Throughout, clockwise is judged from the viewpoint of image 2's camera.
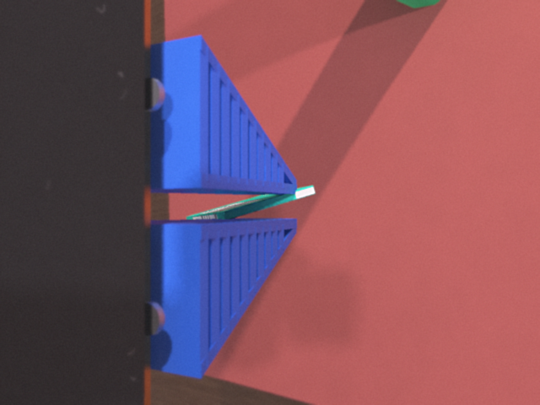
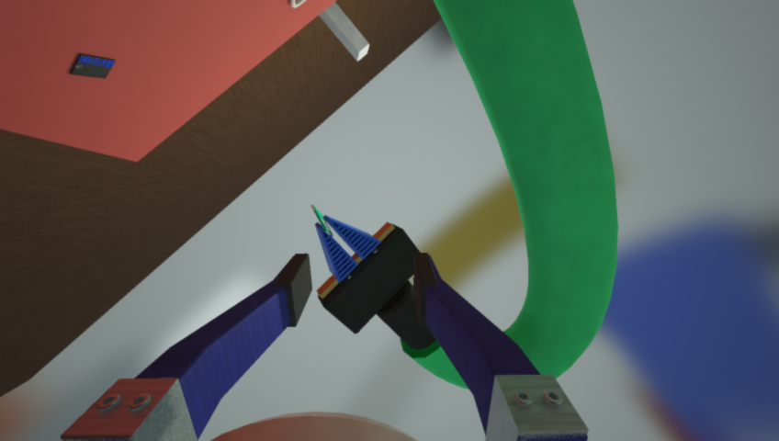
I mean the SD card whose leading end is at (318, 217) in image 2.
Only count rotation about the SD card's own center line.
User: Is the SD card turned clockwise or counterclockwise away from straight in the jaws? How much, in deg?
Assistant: Clockwise, 15 degrees
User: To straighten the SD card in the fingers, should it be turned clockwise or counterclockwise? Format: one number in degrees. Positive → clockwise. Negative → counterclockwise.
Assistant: -15
